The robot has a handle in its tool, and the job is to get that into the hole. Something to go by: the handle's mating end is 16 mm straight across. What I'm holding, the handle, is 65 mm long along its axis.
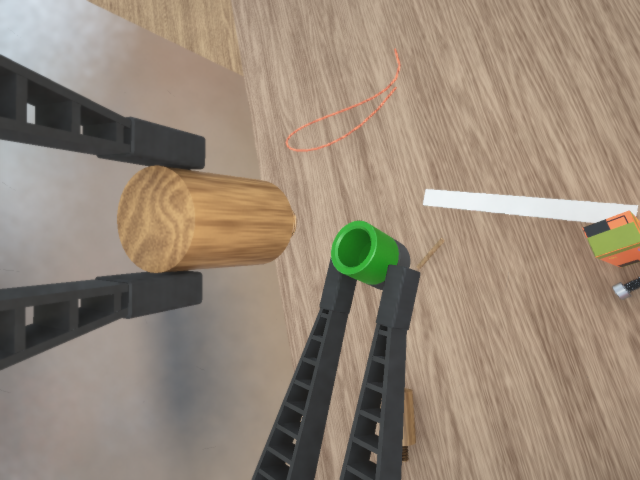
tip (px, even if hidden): (280, 223)
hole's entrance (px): (352, 246)
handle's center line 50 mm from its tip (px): (192, 220)
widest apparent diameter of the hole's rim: 40 px
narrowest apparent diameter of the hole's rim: 30 px
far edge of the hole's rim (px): (339, 240)
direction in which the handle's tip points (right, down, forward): [0.45, -0.02, 0.89]
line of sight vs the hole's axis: 41°
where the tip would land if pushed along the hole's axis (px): (327, 246)
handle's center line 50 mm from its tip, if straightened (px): (172, 169)

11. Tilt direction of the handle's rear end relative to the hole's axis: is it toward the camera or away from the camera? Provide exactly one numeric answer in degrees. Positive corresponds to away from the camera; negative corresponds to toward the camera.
-22

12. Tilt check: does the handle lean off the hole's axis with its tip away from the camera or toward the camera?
away

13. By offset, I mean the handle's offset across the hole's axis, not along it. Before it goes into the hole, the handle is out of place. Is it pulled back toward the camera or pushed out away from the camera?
Pushed out

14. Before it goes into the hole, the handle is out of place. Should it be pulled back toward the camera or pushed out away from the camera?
Pulled back

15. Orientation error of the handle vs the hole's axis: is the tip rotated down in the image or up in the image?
up

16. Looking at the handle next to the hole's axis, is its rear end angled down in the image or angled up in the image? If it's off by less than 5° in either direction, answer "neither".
down
